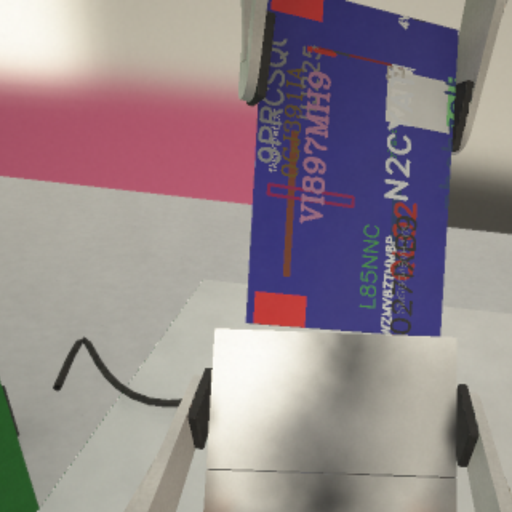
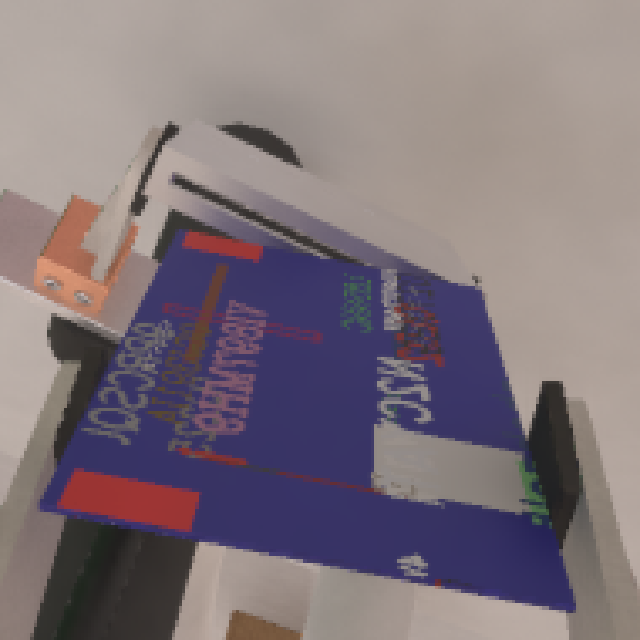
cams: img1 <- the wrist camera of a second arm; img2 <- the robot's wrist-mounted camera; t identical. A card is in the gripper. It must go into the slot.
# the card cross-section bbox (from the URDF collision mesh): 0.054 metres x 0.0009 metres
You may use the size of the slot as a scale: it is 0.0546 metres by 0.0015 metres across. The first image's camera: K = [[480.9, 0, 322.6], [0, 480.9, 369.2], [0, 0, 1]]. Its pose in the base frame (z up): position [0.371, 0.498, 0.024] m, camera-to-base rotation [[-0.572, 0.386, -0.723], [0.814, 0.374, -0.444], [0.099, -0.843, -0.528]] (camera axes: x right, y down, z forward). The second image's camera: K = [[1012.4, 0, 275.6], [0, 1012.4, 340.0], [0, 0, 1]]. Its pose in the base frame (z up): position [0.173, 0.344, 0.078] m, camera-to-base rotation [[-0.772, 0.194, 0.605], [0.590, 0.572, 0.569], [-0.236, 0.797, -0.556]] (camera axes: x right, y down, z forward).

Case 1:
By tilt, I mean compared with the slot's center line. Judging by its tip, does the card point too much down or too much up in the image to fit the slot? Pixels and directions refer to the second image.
up
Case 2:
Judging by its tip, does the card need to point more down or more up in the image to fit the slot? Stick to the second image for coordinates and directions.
down
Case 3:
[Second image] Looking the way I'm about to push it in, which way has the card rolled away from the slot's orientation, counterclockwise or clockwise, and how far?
Counterclockwise, 14.5°.
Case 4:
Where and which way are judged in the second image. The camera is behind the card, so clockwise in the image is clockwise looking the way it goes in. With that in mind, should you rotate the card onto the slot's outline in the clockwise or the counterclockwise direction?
Rotate it in the clockwise direction.
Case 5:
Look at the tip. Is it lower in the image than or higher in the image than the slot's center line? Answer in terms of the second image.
lower
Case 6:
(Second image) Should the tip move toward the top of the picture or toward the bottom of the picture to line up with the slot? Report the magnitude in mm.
up, 2.3 mm
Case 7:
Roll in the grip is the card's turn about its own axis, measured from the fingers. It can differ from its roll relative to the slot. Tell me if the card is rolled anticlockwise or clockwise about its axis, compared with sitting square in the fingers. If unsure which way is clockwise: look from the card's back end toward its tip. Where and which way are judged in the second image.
clockwise
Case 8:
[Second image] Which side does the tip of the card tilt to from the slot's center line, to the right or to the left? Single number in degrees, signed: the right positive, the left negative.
2.0
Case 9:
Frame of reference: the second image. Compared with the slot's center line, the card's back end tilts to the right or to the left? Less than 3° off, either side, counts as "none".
none
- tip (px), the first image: (347, 331)
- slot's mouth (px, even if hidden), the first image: (335, 336)
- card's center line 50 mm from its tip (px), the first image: (358, 142)
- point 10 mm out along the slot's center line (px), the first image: (336, 300)
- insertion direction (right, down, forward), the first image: [-0.03, 0.99, -0.12]
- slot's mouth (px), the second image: (315, 246)
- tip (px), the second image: (329, 260)
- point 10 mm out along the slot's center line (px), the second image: (314, 258)
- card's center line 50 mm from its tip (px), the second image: (319, 391)
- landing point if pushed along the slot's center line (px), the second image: (329, 259)
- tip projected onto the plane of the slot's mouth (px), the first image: (347, 336)
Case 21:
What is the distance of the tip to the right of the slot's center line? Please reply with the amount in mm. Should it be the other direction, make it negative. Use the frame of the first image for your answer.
3.3
